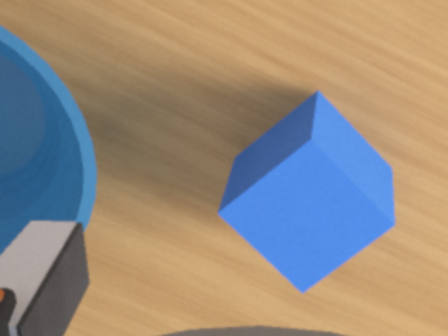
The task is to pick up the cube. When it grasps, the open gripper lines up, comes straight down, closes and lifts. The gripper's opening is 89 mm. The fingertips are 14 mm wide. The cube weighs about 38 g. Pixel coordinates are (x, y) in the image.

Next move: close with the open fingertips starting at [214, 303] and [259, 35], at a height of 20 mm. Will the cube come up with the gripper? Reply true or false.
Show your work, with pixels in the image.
Way in: clear.
The fingers overlap it by 15 mm from their tips.
They meet a corner or a slope.
That's too steep for friction to hold.
Answer: false
